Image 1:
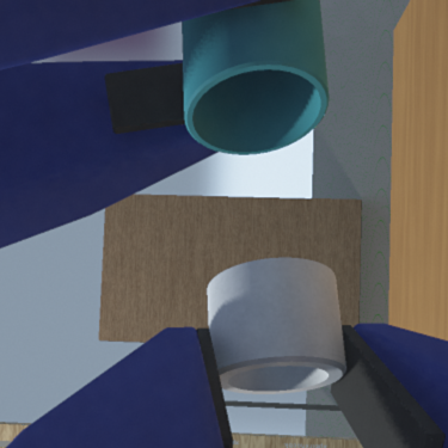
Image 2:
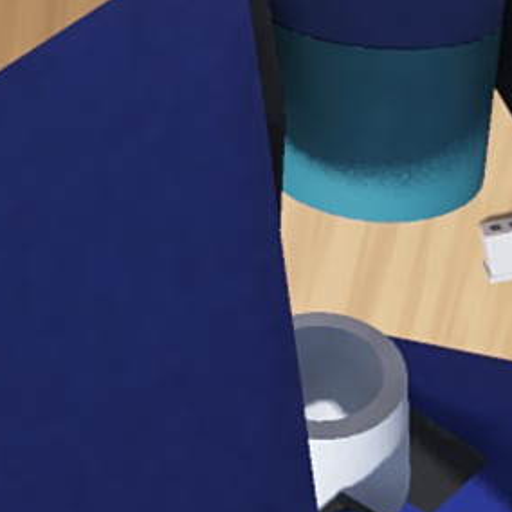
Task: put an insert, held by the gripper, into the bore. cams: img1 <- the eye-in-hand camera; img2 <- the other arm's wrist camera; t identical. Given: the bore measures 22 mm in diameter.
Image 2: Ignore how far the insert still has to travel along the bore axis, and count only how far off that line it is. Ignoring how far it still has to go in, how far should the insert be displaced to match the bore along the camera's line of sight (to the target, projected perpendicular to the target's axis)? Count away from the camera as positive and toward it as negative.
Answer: -0.7 mm
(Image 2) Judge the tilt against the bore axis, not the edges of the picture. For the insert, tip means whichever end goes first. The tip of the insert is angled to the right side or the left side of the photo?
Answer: It is angled to the left side.
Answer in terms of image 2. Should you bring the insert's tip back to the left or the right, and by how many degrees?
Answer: The right, 5°
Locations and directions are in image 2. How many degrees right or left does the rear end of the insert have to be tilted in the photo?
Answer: 5° left.
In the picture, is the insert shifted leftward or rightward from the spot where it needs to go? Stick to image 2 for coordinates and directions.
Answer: It's shifted leftward.
